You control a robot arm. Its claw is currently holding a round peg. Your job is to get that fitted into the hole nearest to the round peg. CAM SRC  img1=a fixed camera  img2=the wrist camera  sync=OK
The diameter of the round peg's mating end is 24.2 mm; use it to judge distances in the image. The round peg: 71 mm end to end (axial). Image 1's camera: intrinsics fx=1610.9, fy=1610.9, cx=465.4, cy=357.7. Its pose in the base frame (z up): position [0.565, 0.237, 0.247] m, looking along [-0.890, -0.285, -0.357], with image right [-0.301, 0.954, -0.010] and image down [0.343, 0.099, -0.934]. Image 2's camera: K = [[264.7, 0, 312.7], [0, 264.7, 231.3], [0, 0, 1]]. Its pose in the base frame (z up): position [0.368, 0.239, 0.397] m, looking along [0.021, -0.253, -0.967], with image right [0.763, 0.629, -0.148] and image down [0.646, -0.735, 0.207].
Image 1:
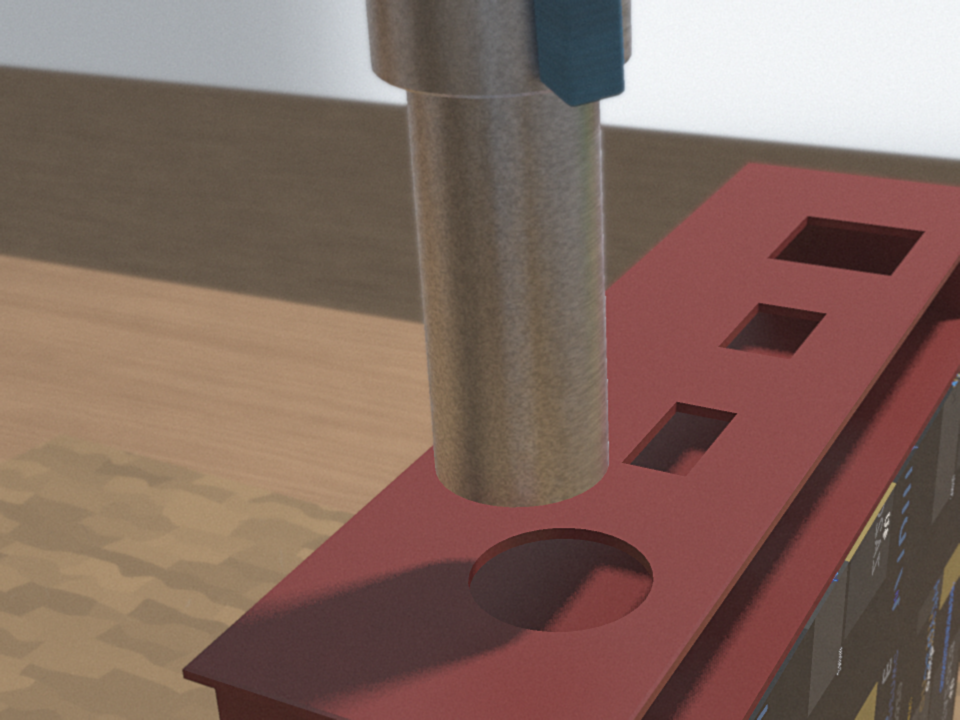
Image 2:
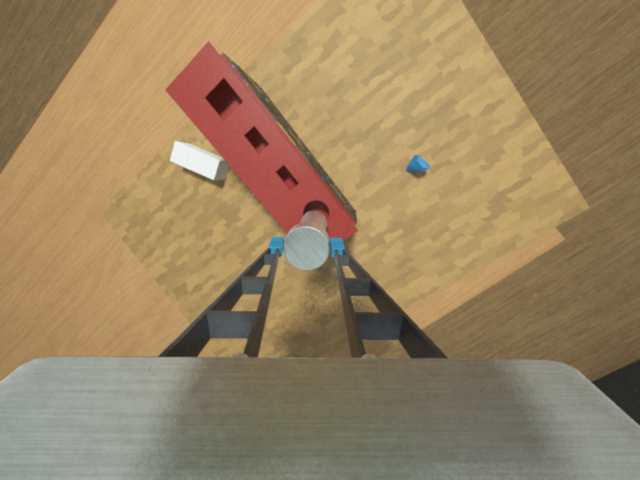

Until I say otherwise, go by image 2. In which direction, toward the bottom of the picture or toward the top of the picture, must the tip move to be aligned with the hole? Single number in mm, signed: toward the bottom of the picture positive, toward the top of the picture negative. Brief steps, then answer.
Tip at [314, 223], hole at [316, 213]
Gap along the axis ≈ 20.4 mm
Pushed straight in, it lands at [315, 218]
Its miss has a component of 4.7 px toward the bottom of the picture
Scale that way ≈ 0.96 px/mm
Offset = 4.7 / 0.96 = 4.9 mm
Answer: -4.9

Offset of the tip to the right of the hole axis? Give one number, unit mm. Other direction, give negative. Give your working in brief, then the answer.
Tip at [314, 223], hole at [316, 213]
Gap along the axis ≈ 20.4 mm
Pushed straight in, it lands at [315, 218]
Its miss has a component of 0.4 px to the left
Scale that way ≈ 0.98 px/mm
Offset = 0.4 / 0.98 = 0.4 mm
Answer: -0.4
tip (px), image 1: [521, 461]
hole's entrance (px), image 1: [560, 577]
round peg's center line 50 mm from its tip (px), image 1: [504, 114]
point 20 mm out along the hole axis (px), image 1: [555, 457]
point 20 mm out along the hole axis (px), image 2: [314, 218]
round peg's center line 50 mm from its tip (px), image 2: [308, 239]
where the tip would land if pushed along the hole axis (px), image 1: [528, 584]
